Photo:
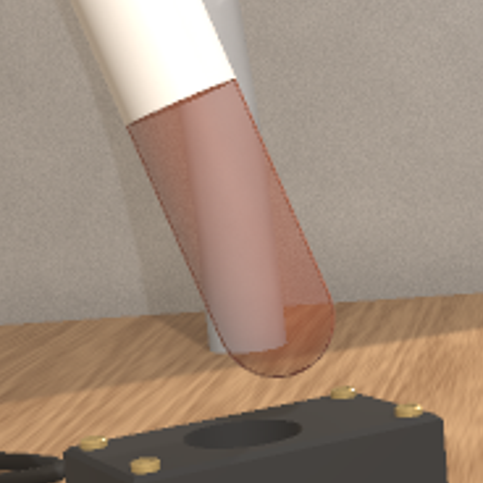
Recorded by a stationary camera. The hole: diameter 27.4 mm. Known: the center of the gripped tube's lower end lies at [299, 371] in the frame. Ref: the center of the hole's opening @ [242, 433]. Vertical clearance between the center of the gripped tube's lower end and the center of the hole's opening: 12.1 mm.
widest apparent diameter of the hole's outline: 122 px
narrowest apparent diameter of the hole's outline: 27 px
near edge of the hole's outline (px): [242, 447]
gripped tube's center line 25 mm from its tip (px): [254, 270]
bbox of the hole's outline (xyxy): [181, 419, 302, 448]
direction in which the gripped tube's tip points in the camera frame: [0.40, 0.91, 0.05]
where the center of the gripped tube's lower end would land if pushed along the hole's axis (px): [304, 424]
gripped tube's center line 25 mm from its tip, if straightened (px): [289, 262]

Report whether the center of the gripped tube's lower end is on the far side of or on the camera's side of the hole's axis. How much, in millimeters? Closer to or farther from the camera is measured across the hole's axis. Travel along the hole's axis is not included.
Can't tell exactly from this view: somewhere between 2.0 mm to the camera's side and 9.0 mm to the far side. A closer look or another angle would help.

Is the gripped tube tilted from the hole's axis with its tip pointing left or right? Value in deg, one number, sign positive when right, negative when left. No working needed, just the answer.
18

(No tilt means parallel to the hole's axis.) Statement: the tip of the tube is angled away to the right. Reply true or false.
true

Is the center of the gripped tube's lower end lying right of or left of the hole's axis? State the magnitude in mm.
14.0 mm right

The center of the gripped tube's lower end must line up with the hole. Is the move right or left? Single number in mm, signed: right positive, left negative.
-14.0
